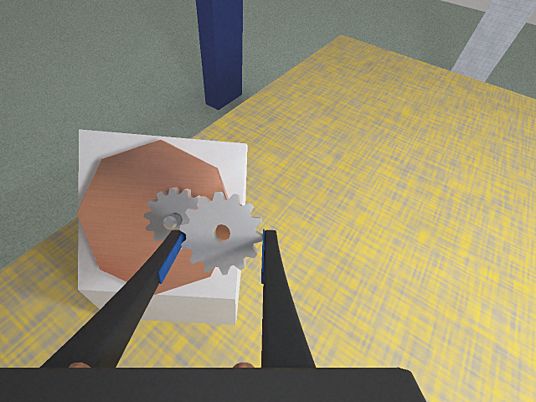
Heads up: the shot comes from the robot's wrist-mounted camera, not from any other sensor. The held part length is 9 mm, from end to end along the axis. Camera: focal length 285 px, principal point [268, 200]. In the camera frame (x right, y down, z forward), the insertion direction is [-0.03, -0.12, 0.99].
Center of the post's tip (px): [169, 223]
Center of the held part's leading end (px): [224, 231]
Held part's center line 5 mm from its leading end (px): [222, 232]
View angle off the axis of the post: 20°
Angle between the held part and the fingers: 21°
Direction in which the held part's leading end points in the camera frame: [0.00, -0.01, 1.00]
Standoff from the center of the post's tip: 24.5 mm
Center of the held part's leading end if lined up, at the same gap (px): [154, 232]
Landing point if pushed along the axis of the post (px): [228, 222]
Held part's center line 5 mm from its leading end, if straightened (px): [222, 233]
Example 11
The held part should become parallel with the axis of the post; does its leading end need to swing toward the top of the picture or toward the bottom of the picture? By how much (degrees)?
6° up
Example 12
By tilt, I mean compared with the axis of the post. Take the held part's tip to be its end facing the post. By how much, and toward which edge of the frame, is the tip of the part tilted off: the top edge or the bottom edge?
6° toward the bottom edge
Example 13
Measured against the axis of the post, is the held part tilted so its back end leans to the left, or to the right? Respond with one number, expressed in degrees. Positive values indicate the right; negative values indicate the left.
-2
